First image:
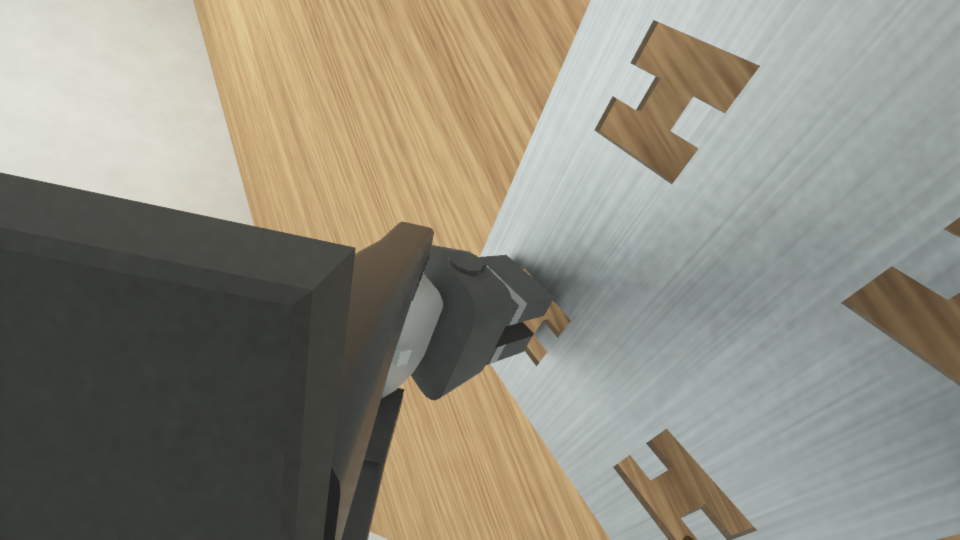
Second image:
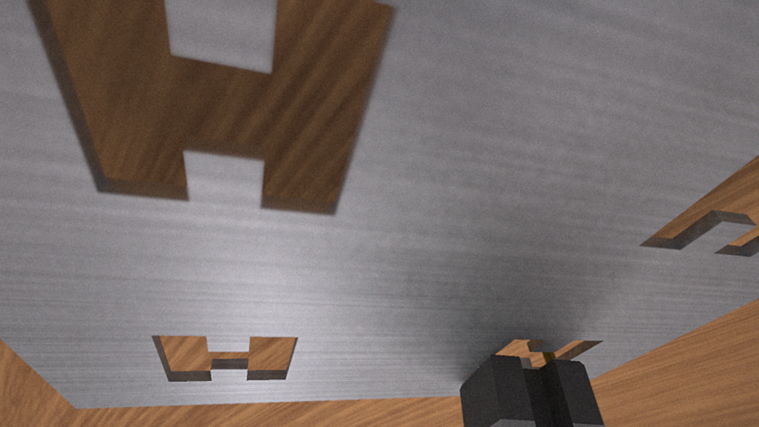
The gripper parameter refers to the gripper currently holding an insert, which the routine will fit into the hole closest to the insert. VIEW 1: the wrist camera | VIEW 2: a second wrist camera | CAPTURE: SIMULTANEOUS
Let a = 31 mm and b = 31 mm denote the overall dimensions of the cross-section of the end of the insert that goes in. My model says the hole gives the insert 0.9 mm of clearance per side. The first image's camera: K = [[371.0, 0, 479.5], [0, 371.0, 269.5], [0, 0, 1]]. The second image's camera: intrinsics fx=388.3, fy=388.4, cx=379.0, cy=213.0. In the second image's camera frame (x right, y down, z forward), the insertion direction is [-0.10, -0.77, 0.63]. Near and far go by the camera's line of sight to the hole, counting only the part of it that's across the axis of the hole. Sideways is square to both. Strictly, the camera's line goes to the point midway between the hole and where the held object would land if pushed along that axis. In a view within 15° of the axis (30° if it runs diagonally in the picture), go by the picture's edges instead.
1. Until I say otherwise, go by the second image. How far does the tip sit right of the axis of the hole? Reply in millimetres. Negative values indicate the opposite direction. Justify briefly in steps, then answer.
Tip at [516, 373], hole at [531, 359]
Gap along the axis ≈ 2.1 mm
Pushed straight in, it lands at [514, 367]
Its miss has a component of 18.6 px left
Scale that way ≈ 3.03 px/mm
Offset = 18.6 / 3.03 = 6.1 mm
Answer: -6.1
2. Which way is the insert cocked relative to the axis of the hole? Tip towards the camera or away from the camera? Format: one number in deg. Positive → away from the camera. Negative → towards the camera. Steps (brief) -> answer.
Tip at [516, 373]
10 mm back along its center line: [523, 405]
If it were straight, that would be at [526, 405]
The difference has a component of 0.5 px towards the camera
At about 0.66 px/mm, that's 0.5 / 0.66 = 0.8 mm
Its rear end leans asin(0.8 / 10) = 5° that way, so its tip points away from the camera
Answer: 5
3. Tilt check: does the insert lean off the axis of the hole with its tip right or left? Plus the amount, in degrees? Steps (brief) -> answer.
Tip at [516, 373]
10 mm back along its center line: [523, 405]
If it were straight, that would be at [526, 405]
The difference has a component of 3.0 px left
At about 3.14 px/mm, that's 3.0 / 3.14 = 1.0 mm
Its rear end leans asin(1.0 / 10) = 6° that way, so its tip points right
Answer: 6° right
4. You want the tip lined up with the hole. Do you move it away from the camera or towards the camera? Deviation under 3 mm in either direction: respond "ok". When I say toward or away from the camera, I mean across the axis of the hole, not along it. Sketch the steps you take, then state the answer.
The second image: tip at [516, 373], hole at [531, 359]
The first image: tip at [517, 302], hole at [529, 316]
Let g be the gap along the axis, d the offset away from the second image's camera, and s the offset to the right in the second image
s ≈ -6.1 mm
In the second image it looks 3.4 mm out along the axis: 0.96 g + 0.27 d + 0.01 s = 3.4
In the first image it looks -7.6 mm across the axis (down is positive): -0.42 d + 0.91 s = -7.6
Solving: g = 2.2 mm, d = 4.9 mm
Answer: Towards
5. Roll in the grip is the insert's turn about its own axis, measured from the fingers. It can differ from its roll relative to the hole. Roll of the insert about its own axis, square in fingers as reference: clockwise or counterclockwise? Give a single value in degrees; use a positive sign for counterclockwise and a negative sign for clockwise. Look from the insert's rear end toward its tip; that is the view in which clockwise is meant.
-11
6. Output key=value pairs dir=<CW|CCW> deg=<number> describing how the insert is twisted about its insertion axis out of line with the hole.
dir=CCW deg=7
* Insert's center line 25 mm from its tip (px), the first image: [475, 311]
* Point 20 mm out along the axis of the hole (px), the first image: [495, 328]
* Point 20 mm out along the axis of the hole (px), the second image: [554, 426]
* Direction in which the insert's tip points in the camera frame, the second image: [0.01, -0.75, 0.66]
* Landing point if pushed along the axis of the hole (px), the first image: [520, 301]
